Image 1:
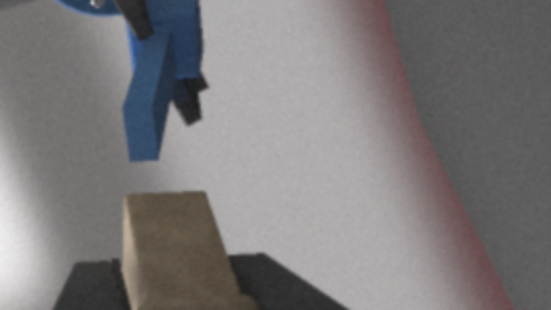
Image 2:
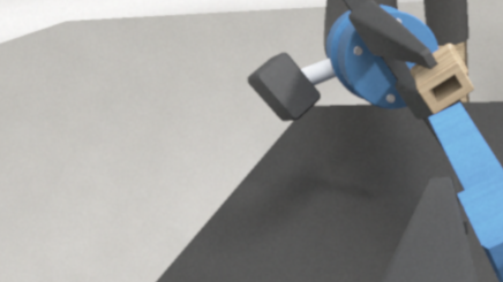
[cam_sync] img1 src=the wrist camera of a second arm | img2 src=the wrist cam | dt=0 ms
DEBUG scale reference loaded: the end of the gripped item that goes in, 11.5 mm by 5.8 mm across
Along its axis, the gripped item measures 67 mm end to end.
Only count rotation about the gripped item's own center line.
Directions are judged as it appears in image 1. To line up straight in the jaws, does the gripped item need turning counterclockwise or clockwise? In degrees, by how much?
19 deg counterclockwise

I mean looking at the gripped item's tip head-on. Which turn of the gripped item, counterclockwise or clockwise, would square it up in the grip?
counterclockwise

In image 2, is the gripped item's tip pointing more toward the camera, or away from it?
away

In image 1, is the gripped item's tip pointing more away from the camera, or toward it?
toward
